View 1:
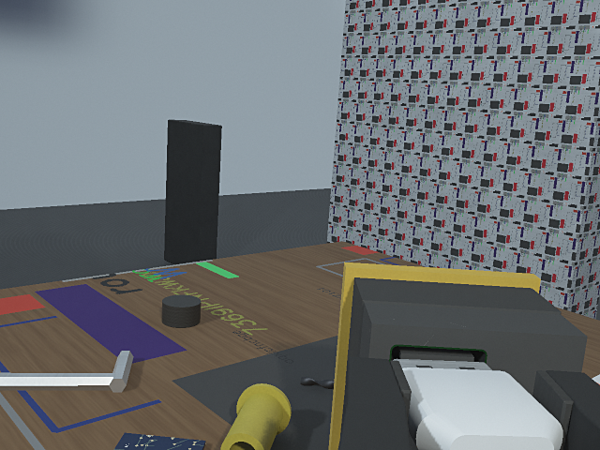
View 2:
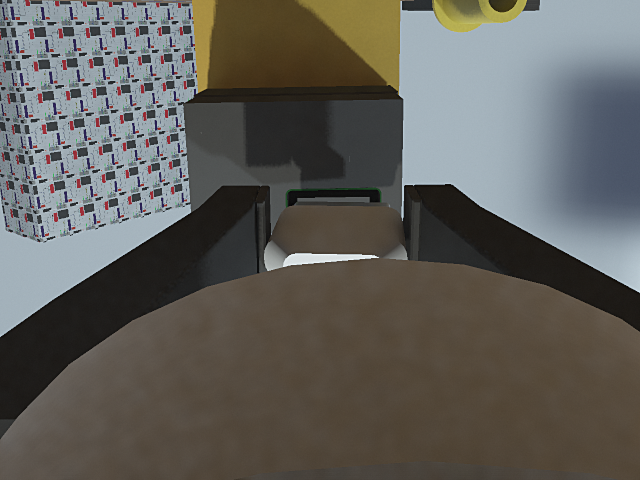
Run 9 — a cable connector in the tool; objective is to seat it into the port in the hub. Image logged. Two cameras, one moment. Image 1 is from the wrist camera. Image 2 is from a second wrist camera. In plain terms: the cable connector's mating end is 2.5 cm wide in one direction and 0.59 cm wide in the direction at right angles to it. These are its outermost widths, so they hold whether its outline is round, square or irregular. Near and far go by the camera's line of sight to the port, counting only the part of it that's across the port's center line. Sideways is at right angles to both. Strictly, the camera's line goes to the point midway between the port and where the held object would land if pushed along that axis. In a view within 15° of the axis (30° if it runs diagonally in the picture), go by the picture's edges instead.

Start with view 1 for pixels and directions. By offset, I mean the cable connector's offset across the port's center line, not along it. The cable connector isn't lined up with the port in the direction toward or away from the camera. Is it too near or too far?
Too near
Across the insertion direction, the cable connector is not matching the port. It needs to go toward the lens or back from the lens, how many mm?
Back from the lens, 1.8 mm.
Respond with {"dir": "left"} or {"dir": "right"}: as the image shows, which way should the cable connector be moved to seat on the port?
{"dir": "right"}
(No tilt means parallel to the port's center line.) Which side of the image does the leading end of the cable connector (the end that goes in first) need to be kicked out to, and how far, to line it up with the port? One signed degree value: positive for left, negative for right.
-5°
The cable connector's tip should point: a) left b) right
b
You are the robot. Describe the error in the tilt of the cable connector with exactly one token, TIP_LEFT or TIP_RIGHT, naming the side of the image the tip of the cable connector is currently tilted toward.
TIP_LEFT
